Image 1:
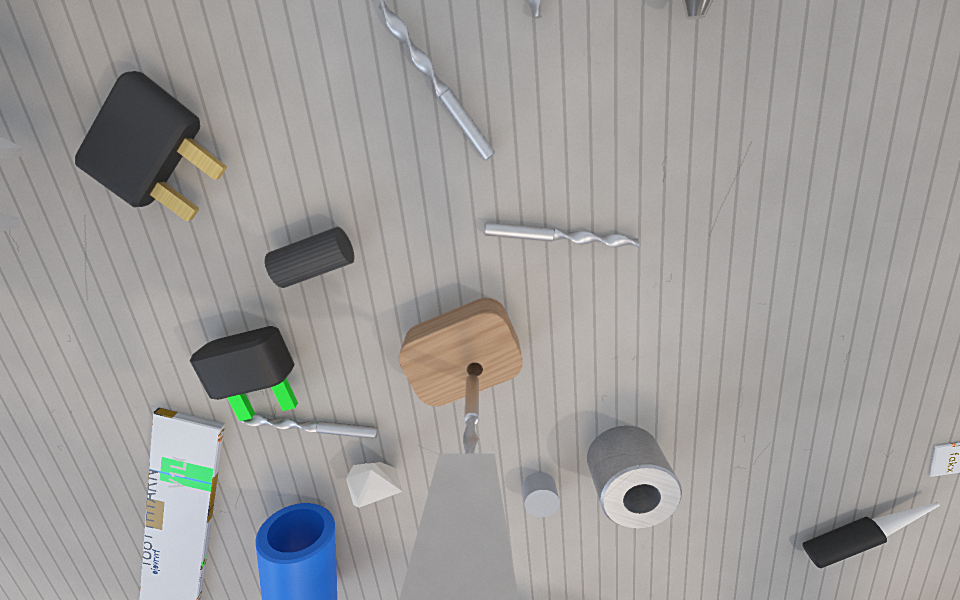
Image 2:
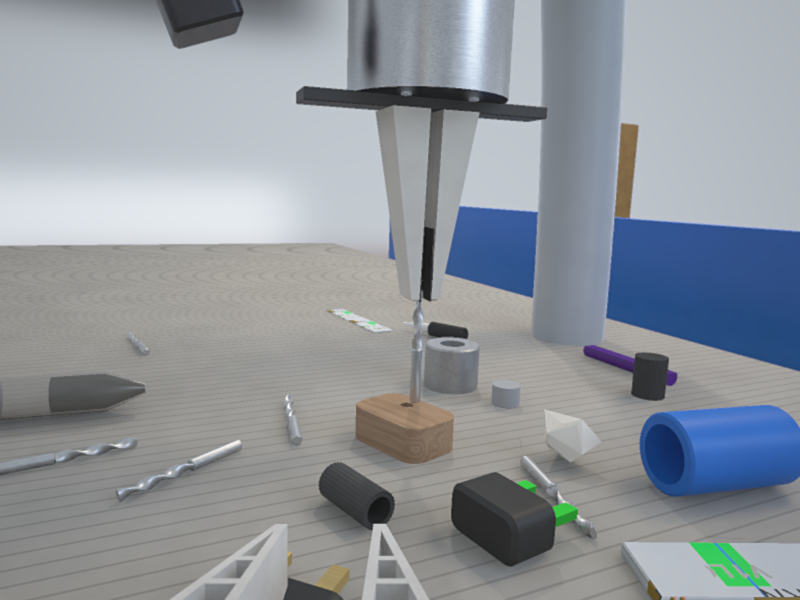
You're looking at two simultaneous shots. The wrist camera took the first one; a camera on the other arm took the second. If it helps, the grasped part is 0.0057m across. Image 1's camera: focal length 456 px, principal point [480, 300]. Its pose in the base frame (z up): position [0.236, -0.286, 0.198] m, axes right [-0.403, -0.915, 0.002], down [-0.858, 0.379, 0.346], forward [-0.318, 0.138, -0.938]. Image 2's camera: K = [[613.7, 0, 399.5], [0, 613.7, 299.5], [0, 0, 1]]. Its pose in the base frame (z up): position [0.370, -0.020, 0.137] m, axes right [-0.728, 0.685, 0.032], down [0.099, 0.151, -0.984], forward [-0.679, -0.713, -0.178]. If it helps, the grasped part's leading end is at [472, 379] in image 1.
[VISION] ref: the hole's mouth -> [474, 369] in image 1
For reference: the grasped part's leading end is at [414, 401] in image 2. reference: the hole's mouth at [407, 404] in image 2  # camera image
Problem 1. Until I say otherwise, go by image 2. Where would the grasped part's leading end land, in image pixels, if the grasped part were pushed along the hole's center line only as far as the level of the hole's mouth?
[414, 404]
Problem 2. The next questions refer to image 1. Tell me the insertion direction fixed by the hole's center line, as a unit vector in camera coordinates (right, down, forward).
[0.00, -0.35, 0.94]
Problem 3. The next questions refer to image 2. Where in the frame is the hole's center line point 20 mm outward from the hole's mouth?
[408, 369]
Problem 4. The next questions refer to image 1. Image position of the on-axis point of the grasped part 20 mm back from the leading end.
[471, 405]
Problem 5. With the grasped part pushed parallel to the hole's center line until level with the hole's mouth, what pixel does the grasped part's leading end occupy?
[472, 377]
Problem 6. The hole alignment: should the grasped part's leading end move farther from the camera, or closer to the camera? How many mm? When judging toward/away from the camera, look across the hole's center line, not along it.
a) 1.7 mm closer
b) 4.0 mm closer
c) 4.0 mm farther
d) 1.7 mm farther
b
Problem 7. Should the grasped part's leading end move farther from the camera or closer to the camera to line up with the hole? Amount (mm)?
4.0 mm closer
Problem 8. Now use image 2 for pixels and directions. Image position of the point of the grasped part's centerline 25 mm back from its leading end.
[416, 357]
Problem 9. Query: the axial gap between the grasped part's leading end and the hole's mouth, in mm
1.8
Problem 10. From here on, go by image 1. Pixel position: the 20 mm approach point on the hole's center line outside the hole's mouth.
[474, 394]
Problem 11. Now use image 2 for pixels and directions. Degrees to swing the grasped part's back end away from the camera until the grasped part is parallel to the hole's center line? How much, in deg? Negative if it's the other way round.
0
